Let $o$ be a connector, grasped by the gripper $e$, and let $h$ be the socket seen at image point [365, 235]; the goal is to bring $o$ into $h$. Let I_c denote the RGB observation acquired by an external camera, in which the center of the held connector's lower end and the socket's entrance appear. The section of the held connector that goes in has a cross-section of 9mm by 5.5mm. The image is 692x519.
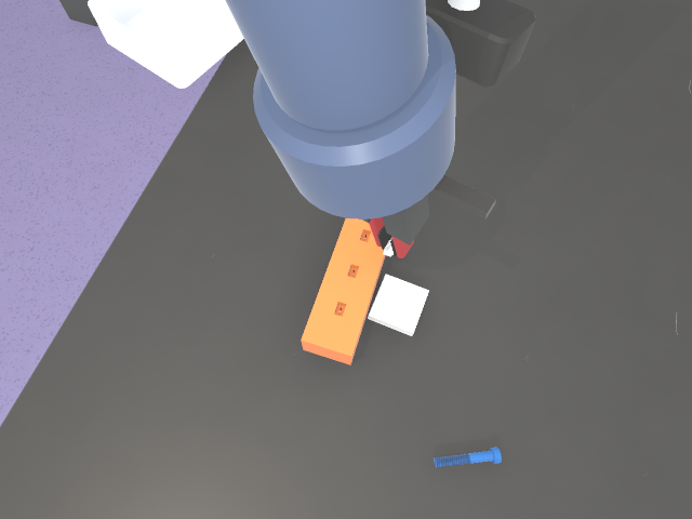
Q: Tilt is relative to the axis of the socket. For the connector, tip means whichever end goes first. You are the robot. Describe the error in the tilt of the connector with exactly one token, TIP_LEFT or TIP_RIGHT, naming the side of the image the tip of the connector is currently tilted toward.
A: TIP_LEFT
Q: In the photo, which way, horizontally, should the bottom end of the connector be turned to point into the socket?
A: Right
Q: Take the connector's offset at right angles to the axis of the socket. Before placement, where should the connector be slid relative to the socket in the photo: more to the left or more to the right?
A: It should be slid more to the left.
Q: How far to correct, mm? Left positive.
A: 17.1 mm
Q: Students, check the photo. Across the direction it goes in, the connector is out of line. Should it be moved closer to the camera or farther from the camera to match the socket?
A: Farther
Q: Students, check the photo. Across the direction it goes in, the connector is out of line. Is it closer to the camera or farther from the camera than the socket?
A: Closer
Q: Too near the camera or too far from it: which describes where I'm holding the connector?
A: Too near the camera.
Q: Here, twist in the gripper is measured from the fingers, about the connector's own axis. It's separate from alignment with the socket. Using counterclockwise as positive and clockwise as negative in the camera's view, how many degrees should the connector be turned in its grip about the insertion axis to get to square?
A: -22°
